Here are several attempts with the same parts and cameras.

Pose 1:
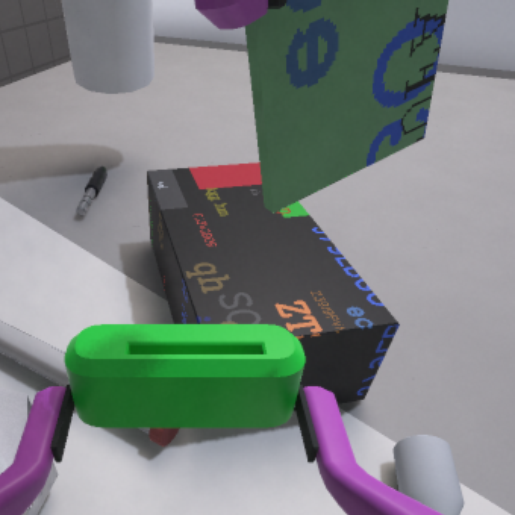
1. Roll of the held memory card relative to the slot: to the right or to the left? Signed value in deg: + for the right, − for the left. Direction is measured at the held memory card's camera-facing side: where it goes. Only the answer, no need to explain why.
+24.3

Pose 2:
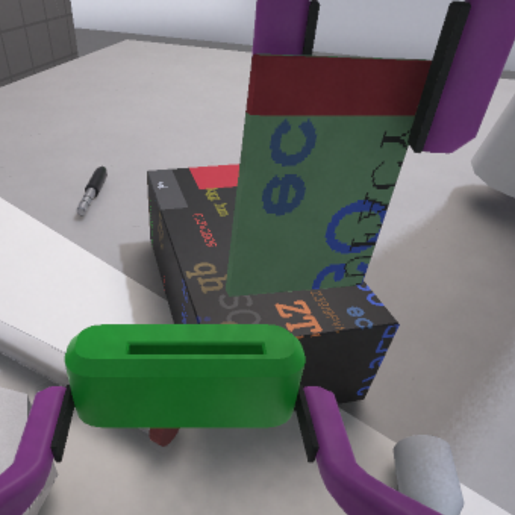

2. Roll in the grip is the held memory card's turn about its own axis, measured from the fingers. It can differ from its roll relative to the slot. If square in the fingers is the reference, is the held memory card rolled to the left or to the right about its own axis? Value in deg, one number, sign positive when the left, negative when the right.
-23.7

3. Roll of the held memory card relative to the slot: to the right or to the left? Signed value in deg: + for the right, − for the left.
+13.2

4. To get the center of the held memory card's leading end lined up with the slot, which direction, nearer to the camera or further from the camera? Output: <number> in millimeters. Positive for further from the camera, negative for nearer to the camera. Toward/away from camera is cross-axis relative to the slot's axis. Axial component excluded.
-4

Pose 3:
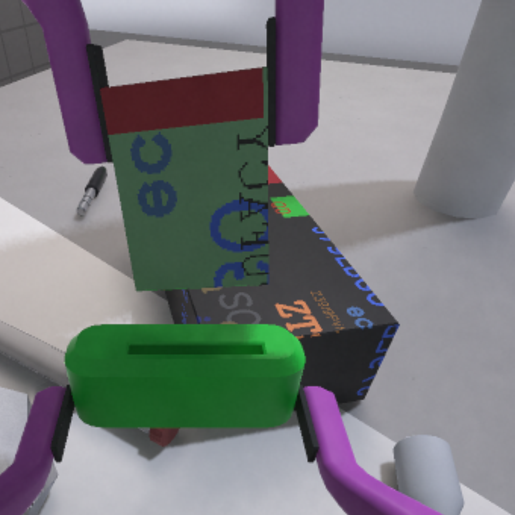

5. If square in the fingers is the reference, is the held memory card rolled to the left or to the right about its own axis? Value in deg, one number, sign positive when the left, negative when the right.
0.0

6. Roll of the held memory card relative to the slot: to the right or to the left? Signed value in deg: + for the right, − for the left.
-6.6

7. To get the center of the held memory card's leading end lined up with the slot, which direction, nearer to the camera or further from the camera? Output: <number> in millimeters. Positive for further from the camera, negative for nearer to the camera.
-7
